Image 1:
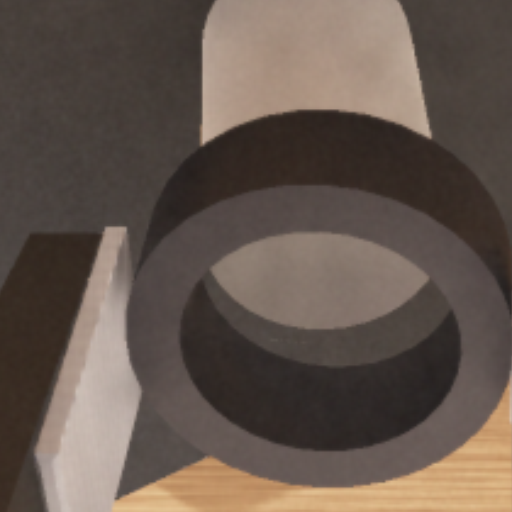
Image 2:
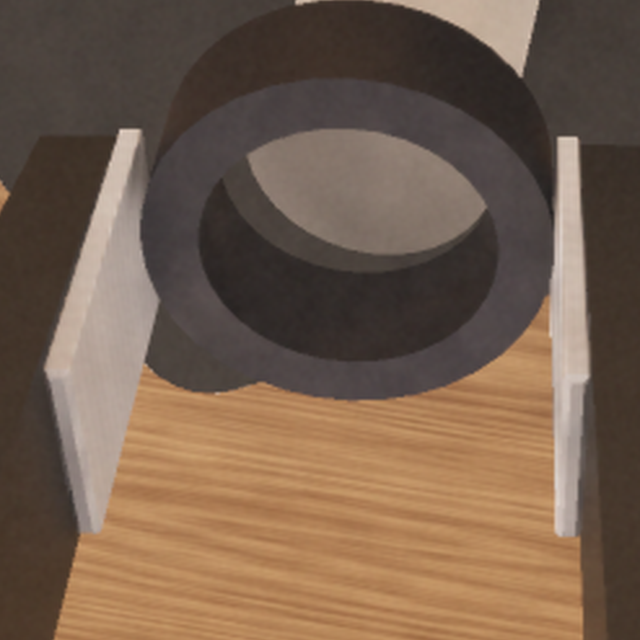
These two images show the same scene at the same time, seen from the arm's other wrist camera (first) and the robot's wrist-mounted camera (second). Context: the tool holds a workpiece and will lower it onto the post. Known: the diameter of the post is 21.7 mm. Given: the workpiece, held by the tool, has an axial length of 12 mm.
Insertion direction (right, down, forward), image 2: [0.10, -0.61, 0.78]
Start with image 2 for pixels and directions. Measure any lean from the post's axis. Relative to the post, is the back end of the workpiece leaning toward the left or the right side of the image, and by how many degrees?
Toward the right side, 7 degrees
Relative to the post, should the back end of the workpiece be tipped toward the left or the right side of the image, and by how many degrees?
Toward the left side, 7 degrees
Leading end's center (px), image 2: [359, 164]
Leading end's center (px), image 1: [331, 265]
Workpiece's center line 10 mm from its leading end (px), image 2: [350, 239]
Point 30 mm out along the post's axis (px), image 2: [289, 394]
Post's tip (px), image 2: [371, 153]
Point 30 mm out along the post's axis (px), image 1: [347, 463]
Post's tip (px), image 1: [325, 233]
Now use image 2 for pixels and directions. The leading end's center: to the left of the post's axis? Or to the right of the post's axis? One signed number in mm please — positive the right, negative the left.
-0.6
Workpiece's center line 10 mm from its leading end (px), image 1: [322, 336]
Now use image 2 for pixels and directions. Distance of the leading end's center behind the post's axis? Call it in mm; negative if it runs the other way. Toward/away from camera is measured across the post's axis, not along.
-1.0
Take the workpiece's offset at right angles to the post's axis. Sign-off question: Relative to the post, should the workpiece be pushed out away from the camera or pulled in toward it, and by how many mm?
Out away from the camera, 1.0 mm
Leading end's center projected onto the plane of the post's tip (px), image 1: [329, 243]
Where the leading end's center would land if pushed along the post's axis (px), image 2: [367, 142]
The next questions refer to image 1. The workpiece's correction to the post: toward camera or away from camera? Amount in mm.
Toward camera, 1.1 mm.
